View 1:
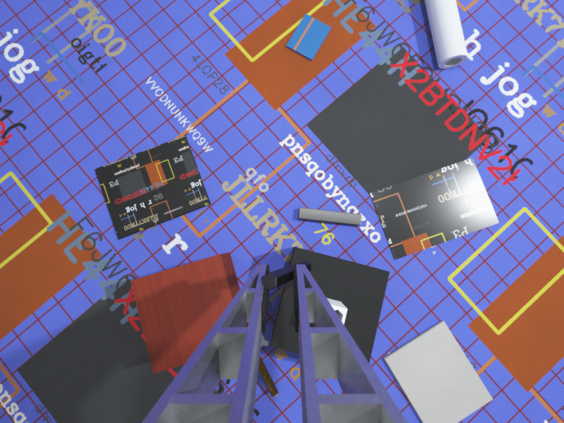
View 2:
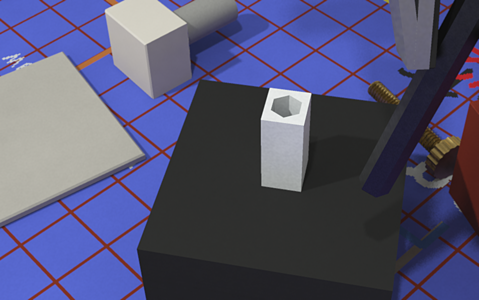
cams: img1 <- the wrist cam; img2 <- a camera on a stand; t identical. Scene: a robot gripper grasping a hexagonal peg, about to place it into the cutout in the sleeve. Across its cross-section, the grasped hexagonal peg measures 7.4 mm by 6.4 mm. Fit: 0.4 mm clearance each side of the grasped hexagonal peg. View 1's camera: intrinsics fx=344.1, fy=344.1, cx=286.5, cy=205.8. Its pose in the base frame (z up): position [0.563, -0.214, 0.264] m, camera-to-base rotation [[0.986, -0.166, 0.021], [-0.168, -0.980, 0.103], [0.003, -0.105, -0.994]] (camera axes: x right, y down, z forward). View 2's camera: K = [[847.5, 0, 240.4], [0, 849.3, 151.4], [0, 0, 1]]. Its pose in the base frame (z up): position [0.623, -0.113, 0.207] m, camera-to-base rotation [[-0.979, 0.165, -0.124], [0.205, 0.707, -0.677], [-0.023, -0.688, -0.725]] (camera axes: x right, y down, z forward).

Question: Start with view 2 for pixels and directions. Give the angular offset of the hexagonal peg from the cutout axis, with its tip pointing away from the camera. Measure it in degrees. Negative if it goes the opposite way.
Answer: -5

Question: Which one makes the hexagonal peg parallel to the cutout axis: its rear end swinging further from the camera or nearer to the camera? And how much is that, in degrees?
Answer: 5 deg nearer

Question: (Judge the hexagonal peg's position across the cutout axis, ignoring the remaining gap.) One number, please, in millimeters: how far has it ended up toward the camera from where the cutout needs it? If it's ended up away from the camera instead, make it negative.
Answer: +25 mm

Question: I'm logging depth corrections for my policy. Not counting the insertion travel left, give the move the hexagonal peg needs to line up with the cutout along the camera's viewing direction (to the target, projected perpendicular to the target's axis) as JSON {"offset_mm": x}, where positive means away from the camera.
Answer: {"offset_mm": 25}

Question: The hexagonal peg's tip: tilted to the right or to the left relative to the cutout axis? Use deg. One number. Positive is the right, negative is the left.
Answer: -17

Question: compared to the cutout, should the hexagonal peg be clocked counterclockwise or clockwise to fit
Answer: clockwise
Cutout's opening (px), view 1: (336, 316)
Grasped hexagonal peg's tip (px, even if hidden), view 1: (305, 266)
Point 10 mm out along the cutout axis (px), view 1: (338, 320)
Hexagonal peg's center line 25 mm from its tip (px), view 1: (294, 271)
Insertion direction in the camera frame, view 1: [0.00, 0.11, 0.99]
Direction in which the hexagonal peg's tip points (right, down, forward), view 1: [0.29, 0.07, 0.95]
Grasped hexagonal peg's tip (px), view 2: (372, 186)
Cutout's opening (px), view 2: (286, 106)
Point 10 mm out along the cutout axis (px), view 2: (287, 75)
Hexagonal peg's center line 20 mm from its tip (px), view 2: (408, 122)
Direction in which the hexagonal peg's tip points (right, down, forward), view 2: [-0.27, 0.69, 0.67]
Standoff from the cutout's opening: 1 mm
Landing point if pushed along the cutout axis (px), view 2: (372, 189)
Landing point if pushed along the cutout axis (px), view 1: (305, 266)
